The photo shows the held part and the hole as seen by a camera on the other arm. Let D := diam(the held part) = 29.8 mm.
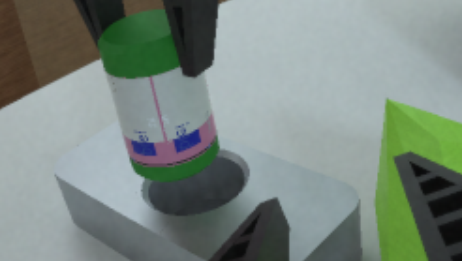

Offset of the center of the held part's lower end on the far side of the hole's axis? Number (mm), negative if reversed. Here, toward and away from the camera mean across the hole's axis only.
-2.6

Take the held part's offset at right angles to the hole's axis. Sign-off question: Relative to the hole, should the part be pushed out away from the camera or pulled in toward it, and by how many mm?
Out away from the camera, 2.6 mm

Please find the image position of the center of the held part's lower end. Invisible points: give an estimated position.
(176, 158)

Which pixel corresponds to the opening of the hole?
(194, 179)

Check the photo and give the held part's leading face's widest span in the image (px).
77 px

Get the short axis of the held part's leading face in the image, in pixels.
42 px

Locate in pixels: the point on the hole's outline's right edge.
(242, 167)

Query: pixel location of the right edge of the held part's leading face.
(213, 148)

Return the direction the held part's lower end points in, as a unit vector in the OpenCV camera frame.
[0.07, 0.82, 0.57]

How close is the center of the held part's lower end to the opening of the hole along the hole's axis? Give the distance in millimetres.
12.0 mm

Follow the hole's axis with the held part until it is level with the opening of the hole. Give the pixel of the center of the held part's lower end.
(183, 186)

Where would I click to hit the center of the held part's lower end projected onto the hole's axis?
(188, 150)
